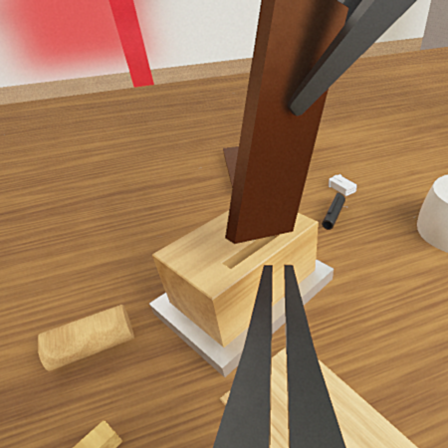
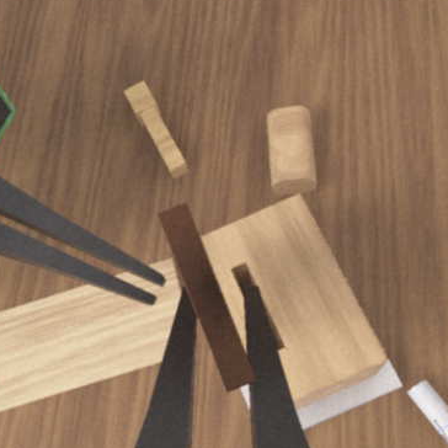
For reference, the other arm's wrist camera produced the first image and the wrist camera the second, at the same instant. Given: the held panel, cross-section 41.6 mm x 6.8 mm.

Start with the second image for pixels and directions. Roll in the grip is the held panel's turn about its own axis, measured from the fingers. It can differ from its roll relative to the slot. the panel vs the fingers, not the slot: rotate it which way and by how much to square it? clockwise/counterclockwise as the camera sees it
clockwise, 21°
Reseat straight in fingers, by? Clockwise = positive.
+21°
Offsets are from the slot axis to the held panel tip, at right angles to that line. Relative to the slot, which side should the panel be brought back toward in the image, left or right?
Right
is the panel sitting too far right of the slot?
no
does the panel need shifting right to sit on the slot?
yes
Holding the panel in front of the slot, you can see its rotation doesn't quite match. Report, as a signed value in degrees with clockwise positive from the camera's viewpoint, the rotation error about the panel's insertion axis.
+2 degrees
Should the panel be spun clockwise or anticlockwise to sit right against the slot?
anticlockwise
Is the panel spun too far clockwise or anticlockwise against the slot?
clockwise
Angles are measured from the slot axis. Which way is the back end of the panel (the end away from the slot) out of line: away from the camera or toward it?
Toward it
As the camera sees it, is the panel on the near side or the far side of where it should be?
the far side
